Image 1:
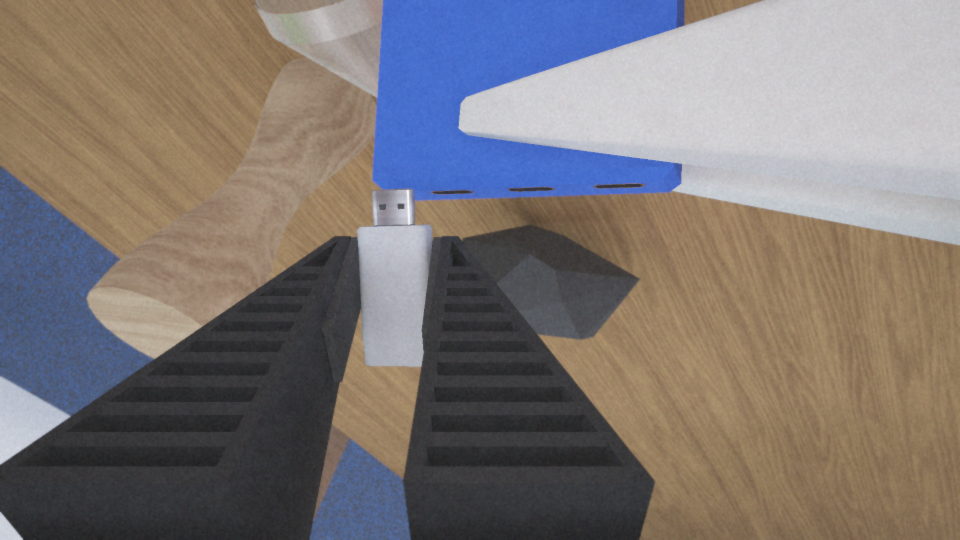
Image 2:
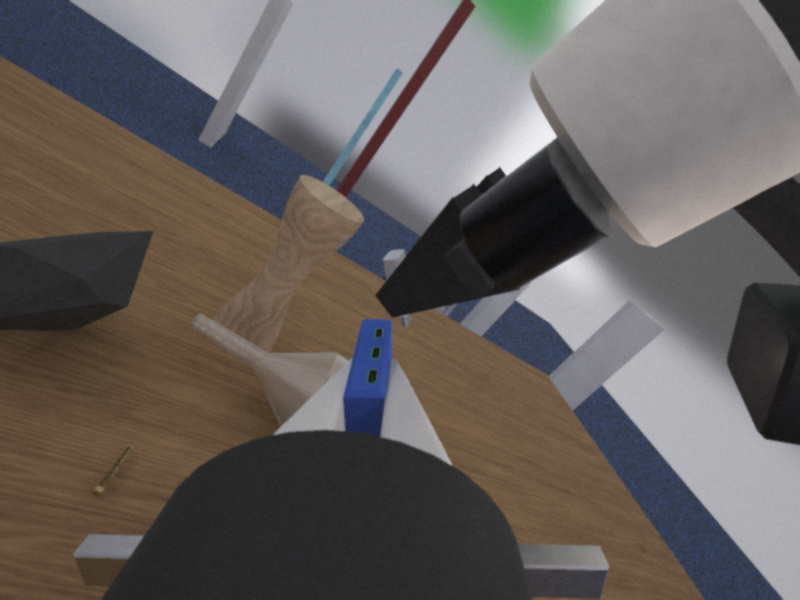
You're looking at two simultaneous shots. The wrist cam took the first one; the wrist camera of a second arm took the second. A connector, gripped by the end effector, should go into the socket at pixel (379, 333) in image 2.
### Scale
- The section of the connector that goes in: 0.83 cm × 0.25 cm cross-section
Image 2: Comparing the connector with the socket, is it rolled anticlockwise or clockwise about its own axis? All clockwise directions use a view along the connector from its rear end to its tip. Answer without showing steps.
clockwise
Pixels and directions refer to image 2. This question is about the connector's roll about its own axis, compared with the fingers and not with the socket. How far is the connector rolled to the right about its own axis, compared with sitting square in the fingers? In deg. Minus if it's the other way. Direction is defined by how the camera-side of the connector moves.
9
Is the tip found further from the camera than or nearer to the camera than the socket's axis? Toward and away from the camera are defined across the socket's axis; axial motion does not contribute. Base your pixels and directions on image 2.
further
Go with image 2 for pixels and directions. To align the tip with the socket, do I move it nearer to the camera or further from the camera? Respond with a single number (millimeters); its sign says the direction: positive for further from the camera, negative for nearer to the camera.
-6
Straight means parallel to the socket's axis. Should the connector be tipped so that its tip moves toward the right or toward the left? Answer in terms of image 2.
Its tip should move toward the left.
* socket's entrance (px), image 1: (452, 192)
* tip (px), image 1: (393, 189)
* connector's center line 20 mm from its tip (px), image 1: (397, 292)
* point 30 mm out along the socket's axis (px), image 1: (444, 337)
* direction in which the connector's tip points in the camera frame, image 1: [-0.03, -1.00, -0.08]
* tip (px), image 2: (407, 323)
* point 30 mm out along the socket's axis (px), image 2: (377, 269)
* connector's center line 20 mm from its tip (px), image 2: (399, 283)
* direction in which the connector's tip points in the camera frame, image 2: [0.18, 0.90, 0.39]
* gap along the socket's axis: 2 mm
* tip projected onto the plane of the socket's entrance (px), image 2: (407, 326)
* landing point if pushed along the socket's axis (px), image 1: (393, 180)
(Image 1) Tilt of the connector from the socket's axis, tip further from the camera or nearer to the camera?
nearer
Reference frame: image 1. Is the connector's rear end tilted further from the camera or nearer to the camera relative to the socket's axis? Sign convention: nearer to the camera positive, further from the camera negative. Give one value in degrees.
-9
